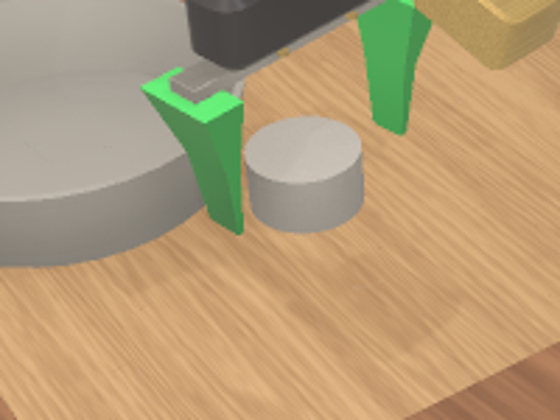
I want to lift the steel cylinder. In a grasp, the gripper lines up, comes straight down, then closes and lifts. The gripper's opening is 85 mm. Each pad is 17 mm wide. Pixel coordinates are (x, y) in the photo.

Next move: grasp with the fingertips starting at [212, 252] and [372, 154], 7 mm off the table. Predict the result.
It's held firmly, and lifts cleanly.
